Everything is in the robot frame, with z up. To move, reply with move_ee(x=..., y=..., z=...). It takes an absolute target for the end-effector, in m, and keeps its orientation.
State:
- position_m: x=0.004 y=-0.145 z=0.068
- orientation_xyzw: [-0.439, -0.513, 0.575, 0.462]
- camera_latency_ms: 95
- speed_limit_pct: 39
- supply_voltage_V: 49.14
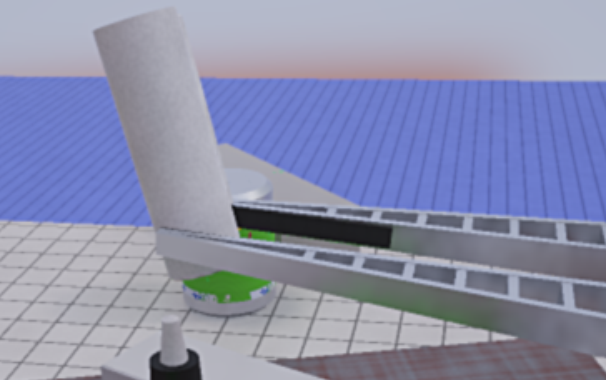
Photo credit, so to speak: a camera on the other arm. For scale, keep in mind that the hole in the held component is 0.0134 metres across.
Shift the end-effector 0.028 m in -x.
move_ee(x=-0.024, y=-0.145, z=0.068)
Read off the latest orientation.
[-0.439, -0.513, 0.575, 0.462]
